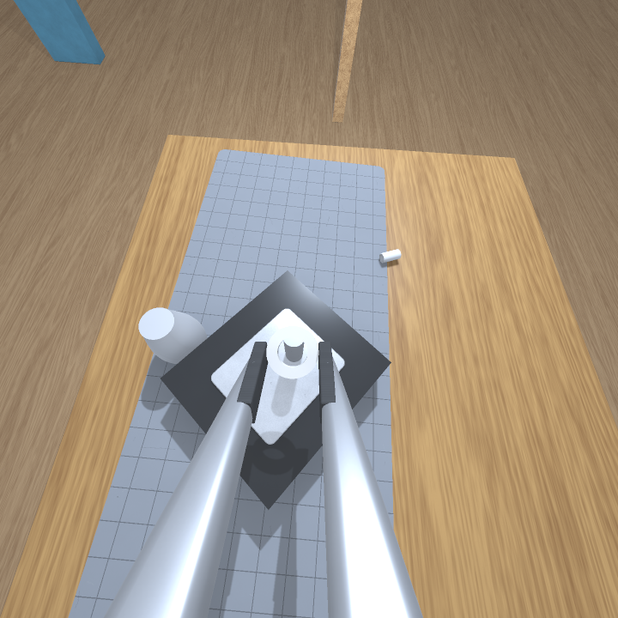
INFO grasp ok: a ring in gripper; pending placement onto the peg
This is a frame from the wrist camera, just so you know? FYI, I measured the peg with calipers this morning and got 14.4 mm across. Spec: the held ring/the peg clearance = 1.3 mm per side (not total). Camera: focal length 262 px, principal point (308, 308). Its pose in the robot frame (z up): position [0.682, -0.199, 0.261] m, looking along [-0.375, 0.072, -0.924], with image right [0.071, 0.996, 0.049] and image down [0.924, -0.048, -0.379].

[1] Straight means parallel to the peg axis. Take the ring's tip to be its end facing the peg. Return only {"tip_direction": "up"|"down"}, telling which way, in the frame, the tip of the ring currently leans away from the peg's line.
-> {"tip_direction": "up"}
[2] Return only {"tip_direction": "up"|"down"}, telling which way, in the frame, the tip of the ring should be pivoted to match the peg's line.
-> {"tip_direction": "down"}
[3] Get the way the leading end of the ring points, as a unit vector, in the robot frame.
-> [-0.33, 0.09, -0.94]
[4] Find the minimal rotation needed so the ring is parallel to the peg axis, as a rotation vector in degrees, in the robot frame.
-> [-5, -20, 0]
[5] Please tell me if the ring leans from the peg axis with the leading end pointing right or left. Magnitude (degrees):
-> Right, 4°
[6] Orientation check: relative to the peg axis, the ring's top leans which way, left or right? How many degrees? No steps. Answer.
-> Left, 4°
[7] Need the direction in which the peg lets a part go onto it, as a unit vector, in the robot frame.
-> [0.00, 0.00, -1.00]
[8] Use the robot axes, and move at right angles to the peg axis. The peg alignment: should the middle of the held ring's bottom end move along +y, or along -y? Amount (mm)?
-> +y, 1 mm
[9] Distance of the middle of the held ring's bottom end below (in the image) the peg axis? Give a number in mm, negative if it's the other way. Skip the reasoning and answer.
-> 14
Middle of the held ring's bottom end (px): (293, 351)
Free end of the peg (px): (293, 336)
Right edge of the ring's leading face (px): (318, 351)
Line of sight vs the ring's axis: 8°
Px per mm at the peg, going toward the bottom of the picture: 1.5
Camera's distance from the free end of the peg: 17.2 cm
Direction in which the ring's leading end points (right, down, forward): [0.02, 0.04, 1.00]
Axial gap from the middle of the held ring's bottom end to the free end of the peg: 15 mm
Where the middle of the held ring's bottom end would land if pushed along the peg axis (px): (293, 356)
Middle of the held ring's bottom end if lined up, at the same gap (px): (293, 329)
